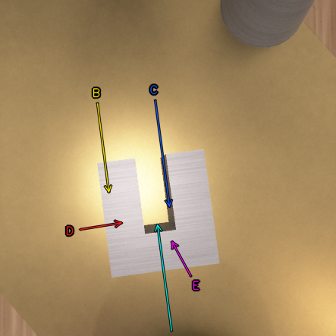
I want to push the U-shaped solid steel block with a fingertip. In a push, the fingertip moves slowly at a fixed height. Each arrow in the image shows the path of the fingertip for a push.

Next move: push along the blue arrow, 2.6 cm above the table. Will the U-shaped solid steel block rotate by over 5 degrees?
Yes
